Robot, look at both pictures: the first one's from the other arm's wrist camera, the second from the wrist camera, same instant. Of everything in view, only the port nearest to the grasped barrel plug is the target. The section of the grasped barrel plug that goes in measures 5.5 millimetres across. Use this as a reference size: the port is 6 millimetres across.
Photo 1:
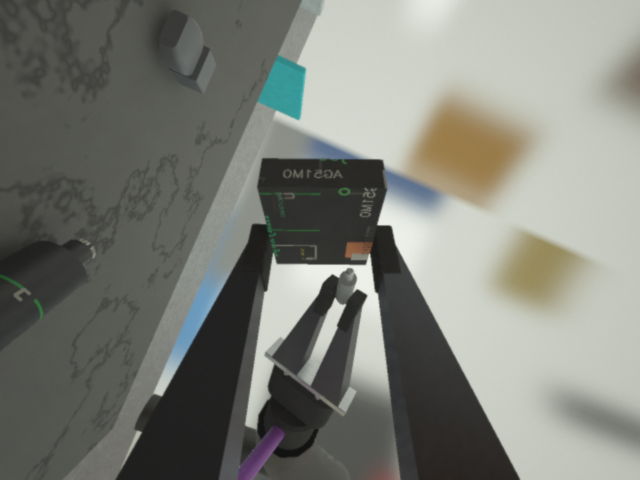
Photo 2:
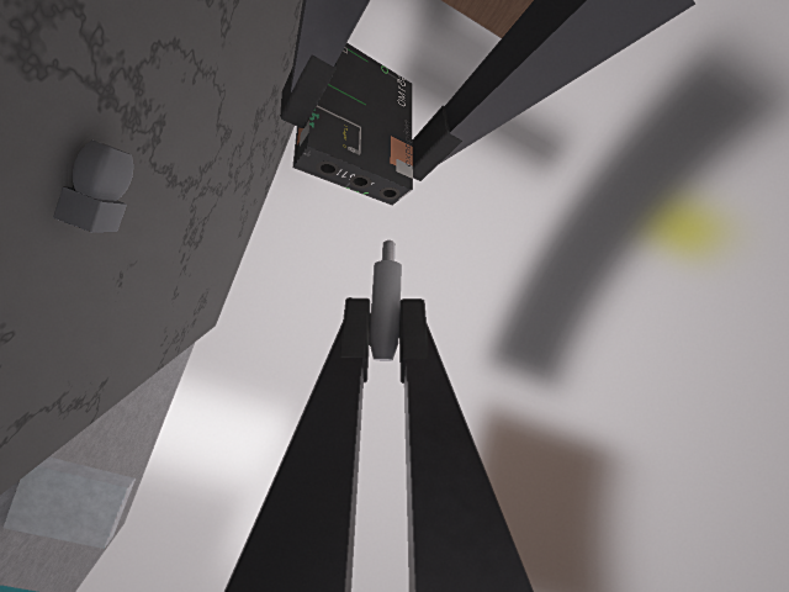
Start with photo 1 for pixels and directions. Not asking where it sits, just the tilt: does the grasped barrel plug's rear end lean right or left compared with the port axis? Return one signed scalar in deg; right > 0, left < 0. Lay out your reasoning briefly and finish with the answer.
Tip at [350, 270]
50 mm back along its center line: [342, 299]
If it were straight, that would be at [344, 300]
The difference has a component of 2.3 px left
At about 1.31 px/mm, that's 2.3 / 1.31 = 1.8 mm
Its rear end leans asin(1.8 / 50) = 2° that way, so its tip points right
=> -2
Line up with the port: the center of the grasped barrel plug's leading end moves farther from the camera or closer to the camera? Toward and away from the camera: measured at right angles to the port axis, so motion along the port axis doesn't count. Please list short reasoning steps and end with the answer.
Photo 1: tip at [350, 270], port at [352, 253]
Photo 2: tip at [389, 241], port at [389, 193]
Let g be the gap along the axis, d the offset away from photo 1's camera, and s the offset to the right in photo 1
s ≈ 0.5 mm
In photo 1 it looks 11.1 mm out along the axis: 0.52 g - 0.85 d = 11.1
In photo 2 it looks 20.1 mm out along the axis: 0.84 g + 0.5 d + 0.2 s = 20.1
Solving: g = 23.2 mm, d = 1.1 mm
=> closer
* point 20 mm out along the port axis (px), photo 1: [349, 269]
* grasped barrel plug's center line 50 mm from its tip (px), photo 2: [383, 358]
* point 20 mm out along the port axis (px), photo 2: [389, 234]
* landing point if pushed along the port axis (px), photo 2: [389, 195]
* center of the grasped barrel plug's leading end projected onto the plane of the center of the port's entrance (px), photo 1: [353, 251]
